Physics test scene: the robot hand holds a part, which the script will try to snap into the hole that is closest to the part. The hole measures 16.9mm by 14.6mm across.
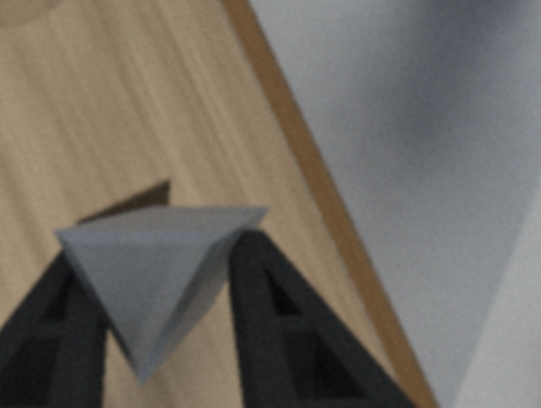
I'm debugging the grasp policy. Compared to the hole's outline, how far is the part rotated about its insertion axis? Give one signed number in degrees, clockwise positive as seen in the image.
25°
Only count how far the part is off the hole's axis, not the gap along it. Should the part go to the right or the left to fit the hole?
It should go to the left.
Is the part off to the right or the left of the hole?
It's off to the right.
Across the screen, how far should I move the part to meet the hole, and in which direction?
15 mm to the left
